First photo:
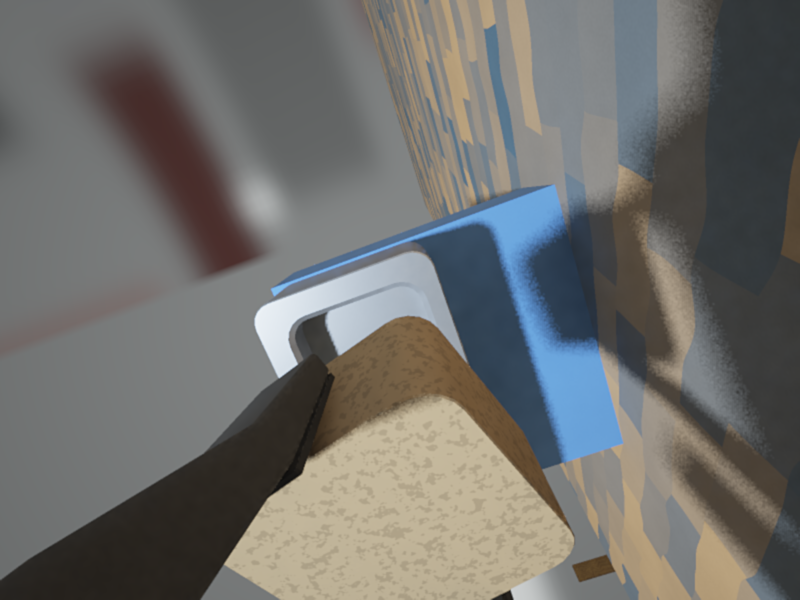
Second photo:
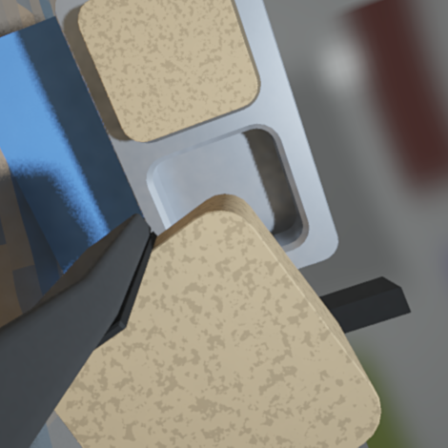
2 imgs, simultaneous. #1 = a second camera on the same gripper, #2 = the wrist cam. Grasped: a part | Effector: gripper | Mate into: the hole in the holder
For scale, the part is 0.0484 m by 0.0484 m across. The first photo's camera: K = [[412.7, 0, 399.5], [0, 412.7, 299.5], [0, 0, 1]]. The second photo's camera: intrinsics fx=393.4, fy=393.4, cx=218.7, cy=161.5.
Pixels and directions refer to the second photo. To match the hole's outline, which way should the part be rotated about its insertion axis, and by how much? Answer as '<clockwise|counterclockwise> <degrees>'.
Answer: clockwise 17
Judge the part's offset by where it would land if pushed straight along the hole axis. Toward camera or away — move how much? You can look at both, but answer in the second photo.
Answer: 7.3 mm toward the camera.
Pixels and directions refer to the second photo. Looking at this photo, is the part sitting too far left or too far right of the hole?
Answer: It's sitting too far left.
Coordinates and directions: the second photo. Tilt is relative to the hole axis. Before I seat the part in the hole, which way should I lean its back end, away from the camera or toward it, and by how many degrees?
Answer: Away from the camera, by 11 degrees.
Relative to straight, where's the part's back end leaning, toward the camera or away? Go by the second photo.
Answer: It's leaning toward the camera.
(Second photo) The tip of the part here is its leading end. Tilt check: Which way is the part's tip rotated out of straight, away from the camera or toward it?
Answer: The tip is rotated 11° away from the camera.
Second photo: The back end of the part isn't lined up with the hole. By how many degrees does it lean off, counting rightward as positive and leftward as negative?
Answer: -3°
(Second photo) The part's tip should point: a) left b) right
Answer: a
